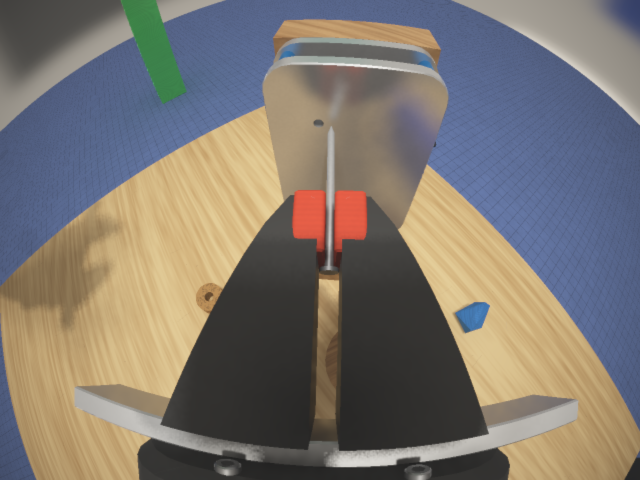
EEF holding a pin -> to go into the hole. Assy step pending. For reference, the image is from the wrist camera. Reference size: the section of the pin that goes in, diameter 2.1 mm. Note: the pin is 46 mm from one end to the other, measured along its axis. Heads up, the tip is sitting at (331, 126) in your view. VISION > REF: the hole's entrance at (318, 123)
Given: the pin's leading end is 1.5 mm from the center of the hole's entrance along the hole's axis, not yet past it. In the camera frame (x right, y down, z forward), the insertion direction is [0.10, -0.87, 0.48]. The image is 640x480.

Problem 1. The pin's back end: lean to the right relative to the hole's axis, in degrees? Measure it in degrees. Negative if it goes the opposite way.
+4

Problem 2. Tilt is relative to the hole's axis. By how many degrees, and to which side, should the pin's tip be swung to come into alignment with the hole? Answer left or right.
4 degrees, right

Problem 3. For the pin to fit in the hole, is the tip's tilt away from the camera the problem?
No

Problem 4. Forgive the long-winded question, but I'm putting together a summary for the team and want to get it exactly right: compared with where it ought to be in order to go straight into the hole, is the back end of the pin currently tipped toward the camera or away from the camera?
Away

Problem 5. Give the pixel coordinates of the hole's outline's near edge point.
(319, 119)

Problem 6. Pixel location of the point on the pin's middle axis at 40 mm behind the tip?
(329, 248)

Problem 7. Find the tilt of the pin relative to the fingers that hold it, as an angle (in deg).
0 degrees

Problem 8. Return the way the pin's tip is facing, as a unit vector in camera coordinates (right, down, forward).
[0.03, -0.93, 0.36]

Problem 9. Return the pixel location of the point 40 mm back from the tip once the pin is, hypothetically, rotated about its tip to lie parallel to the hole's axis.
(318, 238)

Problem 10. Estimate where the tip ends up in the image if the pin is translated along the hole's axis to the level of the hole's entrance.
(331, 123)
